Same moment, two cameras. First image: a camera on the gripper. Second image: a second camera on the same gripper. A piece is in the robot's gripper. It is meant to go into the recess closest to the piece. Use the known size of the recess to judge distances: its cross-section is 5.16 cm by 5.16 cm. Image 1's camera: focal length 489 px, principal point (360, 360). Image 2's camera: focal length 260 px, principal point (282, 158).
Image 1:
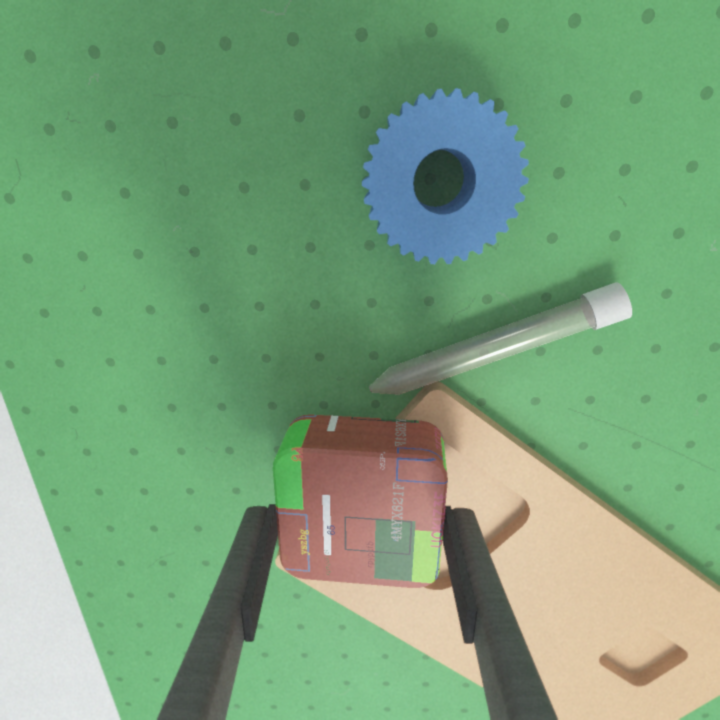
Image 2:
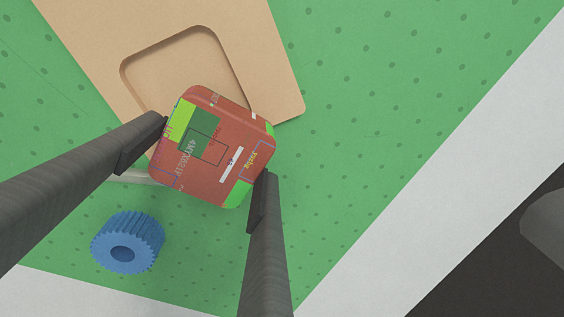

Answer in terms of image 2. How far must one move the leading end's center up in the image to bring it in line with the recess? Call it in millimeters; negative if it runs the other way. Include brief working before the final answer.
Leading end at (216, 141), recess at (188, 94)
Gap along the axis ≈ 1.6 mm
Pushed straight in, it lands at (217, 140)
Its miss has a component of 47.1 px down in the image
Scale that way ≈ 1.85 px/mm
Offset = 47.1 / 1.85 = 25.5 mm
So: 25.5
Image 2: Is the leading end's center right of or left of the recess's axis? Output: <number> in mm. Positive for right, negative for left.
11.3
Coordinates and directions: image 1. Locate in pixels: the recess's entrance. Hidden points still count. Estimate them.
(431, 519)
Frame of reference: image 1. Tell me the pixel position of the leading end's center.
(364, 481)
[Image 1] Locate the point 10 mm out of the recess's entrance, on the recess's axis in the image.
(434, 540)
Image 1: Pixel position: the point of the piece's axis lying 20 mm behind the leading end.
(358, 524)
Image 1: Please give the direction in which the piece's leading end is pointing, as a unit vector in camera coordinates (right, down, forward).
[0.10, -0.40, 0.91]
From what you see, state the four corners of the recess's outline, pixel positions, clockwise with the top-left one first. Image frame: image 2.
(110, 64), (208, 18), (257, 120), (172, 154)
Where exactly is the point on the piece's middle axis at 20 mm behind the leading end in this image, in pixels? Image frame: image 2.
(211, 159)
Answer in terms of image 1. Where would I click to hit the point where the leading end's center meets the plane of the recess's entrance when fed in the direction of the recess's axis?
(364, 478)
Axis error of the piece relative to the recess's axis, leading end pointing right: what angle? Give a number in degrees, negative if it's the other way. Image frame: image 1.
3
